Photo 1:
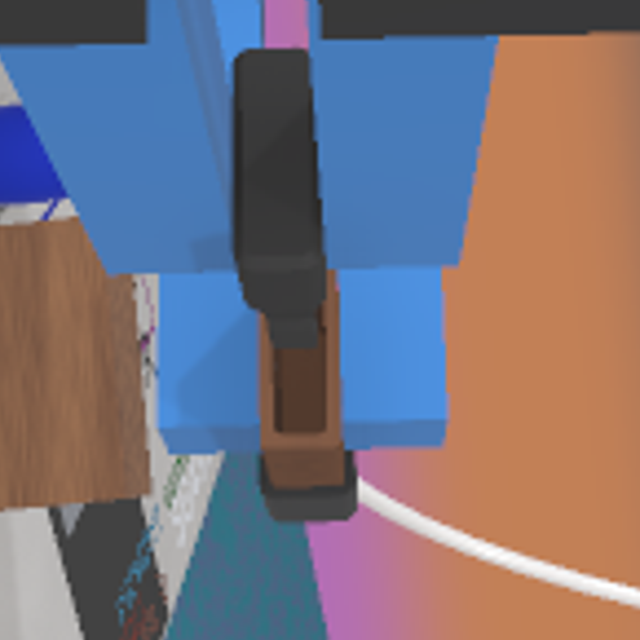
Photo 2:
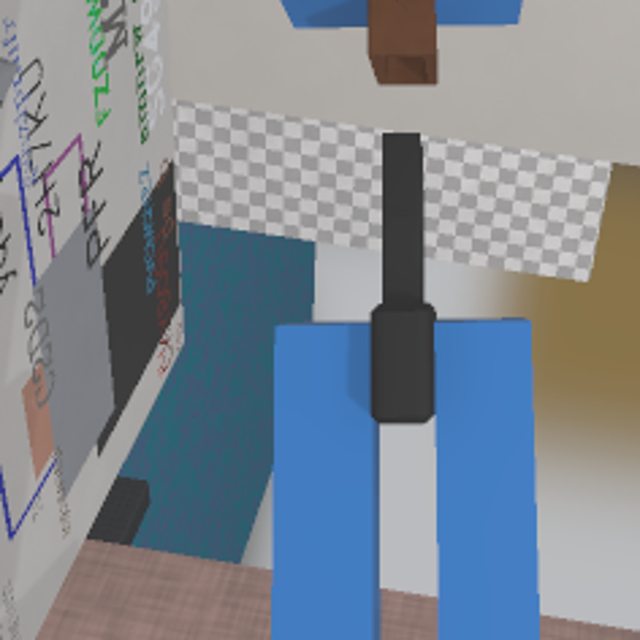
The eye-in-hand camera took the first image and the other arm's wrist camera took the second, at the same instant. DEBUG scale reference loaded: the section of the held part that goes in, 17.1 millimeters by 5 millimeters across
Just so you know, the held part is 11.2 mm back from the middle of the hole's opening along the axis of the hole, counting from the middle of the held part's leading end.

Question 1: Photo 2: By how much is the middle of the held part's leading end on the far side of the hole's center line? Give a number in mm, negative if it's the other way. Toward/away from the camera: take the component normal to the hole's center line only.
-5.6

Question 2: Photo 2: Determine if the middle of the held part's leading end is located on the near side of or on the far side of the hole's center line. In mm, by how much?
Near side, 5.6 mm

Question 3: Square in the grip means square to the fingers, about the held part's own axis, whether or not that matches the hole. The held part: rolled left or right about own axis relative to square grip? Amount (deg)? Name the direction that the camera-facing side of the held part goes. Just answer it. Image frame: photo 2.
0.0°

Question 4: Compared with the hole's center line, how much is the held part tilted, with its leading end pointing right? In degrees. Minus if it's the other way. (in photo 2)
0.0

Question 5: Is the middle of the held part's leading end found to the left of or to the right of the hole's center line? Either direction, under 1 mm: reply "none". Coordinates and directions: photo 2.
none
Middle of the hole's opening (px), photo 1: [299, 356]
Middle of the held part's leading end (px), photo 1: [293, 279]
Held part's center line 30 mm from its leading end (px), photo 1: [280, 180]
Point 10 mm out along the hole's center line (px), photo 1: [295, 332]
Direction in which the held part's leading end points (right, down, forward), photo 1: [-0.02, 0.26, 0.97]
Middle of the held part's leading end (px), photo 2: [403, 141]
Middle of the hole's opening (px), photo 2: [405, 71]
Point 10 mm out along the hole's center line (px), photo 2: [405, 138]
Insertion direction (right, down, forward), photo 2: [-0.02, -0.98, 0.19]
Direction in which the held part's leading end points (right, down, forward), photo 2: [-0.02, -0.98, 0.19]
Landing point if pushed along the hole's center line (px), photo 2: [402, 62]
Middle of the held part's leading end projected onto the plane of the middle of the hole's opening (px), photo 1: [297, 309]
